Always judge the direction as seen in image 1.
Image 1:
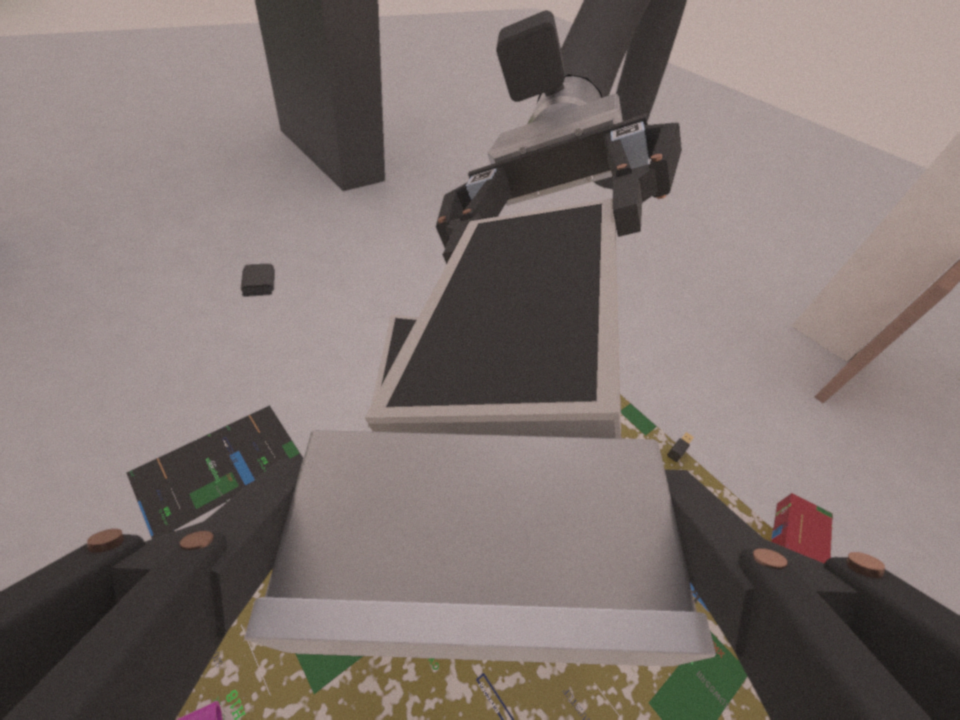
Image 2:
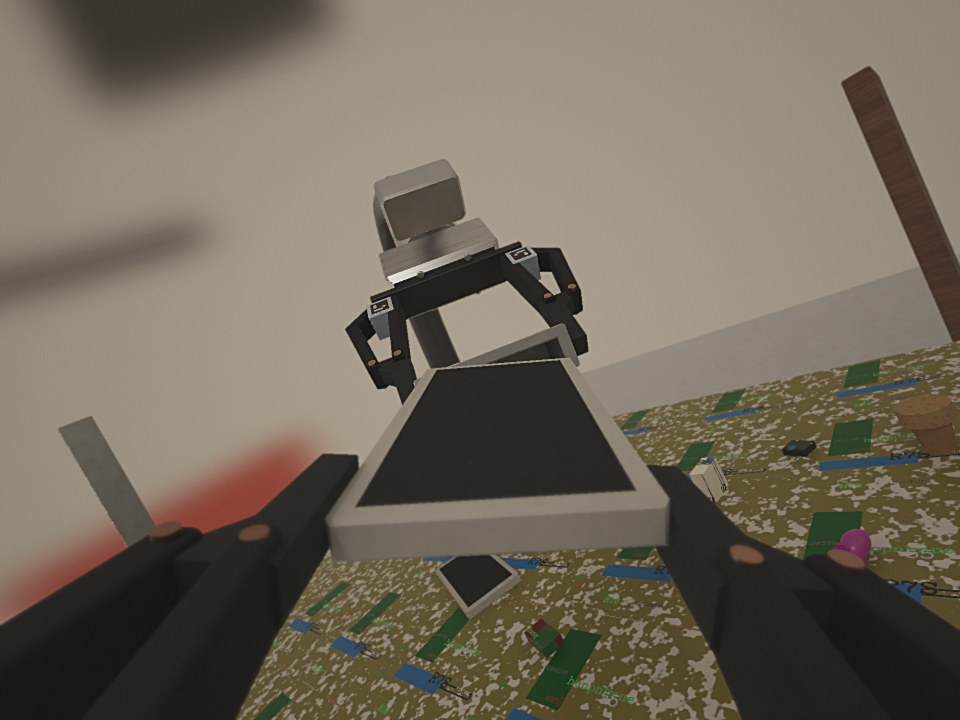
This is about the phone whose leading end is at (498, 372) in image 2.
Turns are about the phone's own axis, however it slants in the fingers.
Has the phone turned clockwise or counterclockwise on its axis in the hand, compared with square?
clockwise

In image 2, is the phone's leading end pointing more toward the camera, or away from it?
away

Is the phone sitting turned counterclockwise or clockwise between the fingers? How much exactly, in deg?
6° clockwise
